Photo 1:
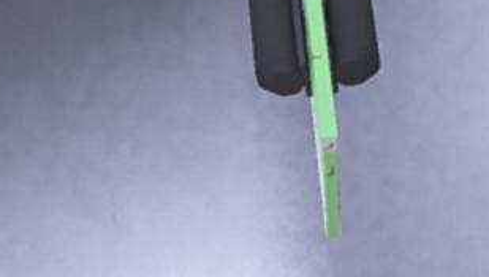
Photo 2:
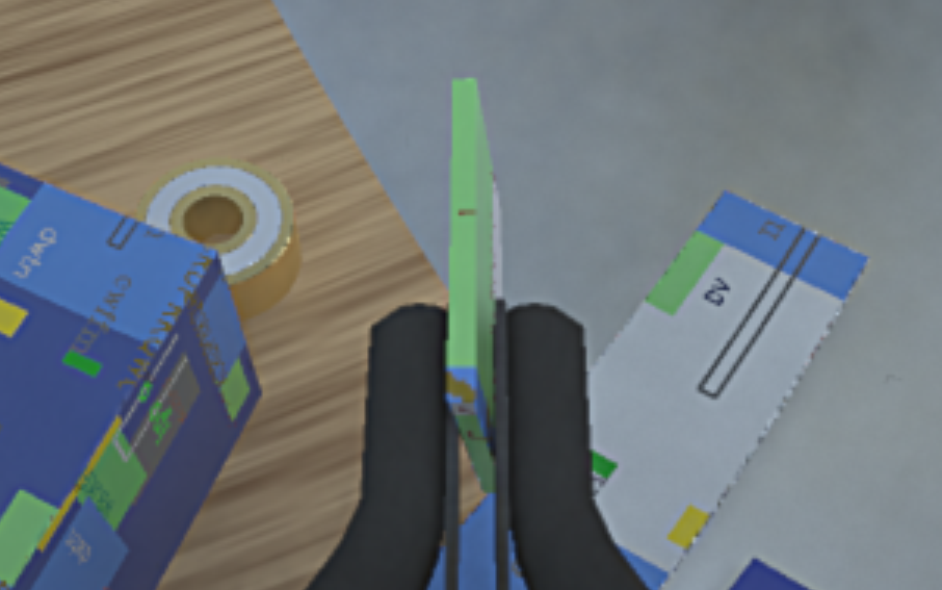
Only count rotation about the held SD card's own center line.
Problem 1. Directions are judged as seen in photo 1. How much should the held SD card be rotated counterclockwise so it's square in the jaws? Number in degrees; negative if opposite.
6
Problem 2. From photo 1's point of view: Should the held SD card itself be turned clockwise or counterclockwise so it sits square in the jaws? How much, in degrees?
6° counterclockwise
